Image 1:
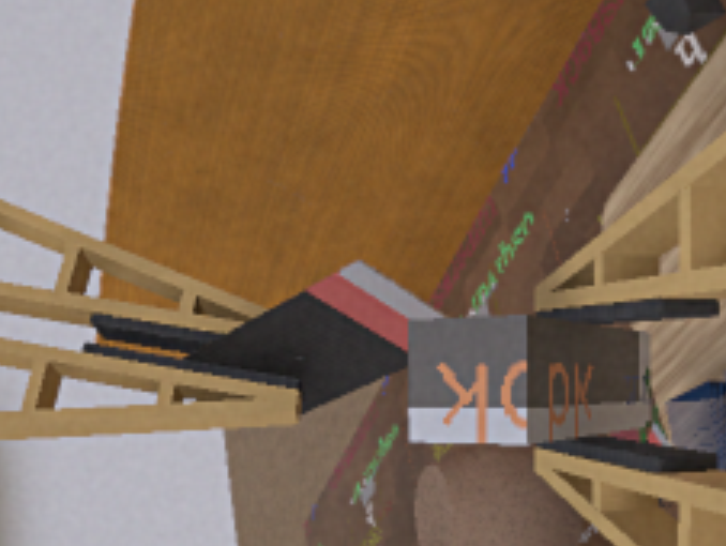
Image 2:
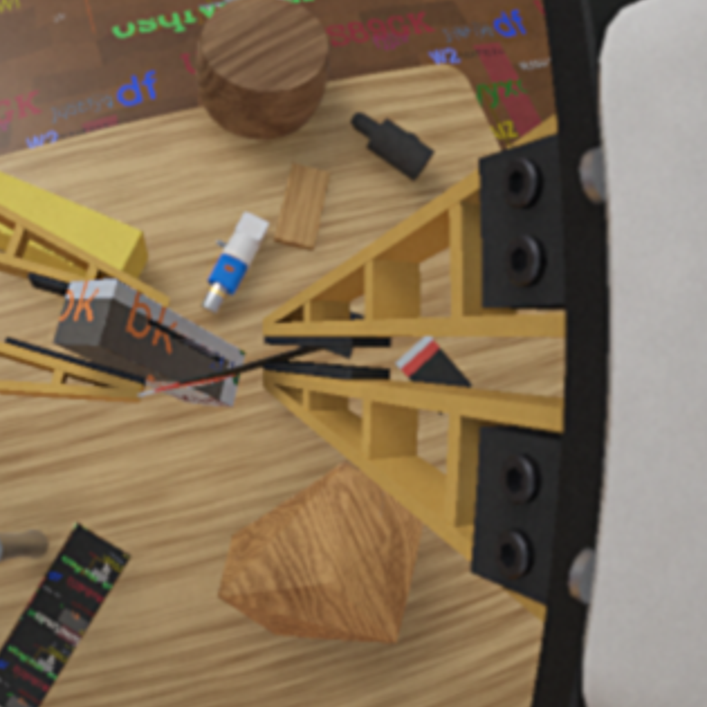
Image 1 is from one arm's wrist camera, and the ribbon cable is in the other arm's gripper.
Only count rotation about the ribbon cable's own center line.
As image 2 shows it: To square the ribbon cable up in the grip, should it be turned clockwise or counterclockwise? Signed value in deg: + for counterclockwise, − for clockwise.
-2.2

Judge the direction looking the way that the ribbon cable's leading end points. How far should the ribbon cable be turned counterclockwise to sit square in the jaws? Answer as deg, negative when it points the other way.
-2.2

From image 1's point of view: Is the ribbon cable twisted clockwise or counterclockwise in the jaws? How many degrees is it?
2.2° clockwise

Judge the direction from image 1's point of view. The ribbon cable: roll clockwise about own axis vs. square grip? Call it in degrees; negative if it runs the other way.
2.2

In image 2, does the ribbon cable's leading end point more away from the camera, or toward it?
Away
